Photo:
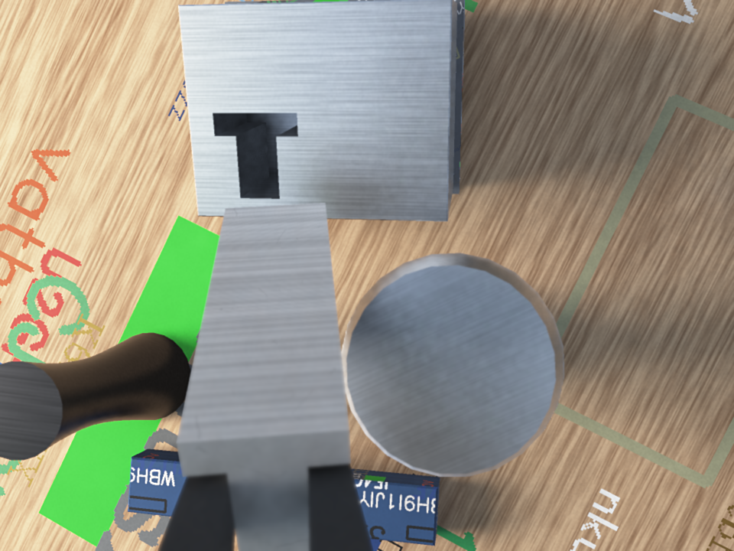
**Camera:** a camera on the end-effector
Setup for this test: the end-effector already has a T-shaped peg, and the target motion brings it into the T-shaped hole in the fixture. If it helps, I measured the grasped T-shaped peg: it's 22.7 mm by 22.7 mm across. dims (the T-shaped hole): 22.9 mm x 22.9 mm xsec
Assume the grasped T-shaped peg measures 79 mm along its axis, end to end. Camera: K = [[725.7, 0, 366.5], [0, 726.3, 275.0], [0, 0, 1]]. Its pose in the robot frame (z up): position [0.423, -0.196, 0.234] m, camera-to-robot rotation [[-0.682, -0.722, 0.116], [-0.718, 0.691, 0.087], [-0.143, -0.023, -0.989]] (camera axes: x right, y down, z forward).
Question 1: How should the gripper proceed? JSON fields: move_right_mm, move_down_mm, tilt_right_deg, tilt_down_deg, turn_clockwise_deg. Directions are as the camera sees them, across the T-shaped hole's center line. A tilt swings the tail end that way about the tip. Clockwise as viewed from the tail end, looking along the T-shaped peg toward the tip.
{"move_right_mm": -13.1, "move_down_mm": -16.8, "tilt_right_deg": -14, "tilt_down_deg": -9, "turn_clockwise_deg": 0}
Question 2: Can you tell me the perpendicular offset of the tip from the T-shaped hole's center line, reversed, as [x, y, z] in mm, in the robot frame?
[20.3, -2.5, 5.9]
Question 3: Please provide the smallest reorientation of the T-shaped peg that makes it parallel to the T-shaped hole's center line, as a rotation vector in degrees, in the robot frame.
[-2, 16, -5]
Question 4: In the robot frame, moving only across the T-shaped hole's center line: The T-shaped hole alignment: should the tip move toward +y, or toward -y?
-y
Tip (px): (279, 250)
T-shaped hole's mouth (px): (257, 156)
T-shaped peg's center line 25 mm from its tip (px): (277, 303)
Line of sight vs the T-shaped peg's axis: 26.0 degrees
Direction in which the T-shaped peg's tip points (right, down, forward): [-0.09, -0.47, 0.88]
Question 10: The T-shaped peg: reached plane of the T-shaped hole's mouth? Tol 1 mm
No
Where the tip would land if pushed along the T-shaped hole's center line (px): (306, 219)
